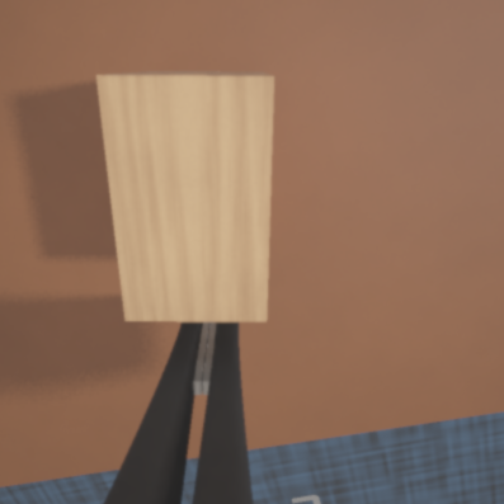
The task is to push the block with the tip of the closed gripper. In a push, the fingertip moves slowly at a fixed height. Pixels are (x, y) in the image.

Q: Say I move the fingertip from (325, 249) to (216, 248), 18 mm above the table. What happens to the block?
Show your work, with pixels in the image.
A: In the image, it goes mostly left.
The center of mass is at (202, 180). Projected to the push's height, it's at (204, 174).
The push's line passes below the center of mass.
Pushing left, below the center of mass, turns it clockwise.
Answer: It slides, and turns clockwise by about 35° (seen from above).
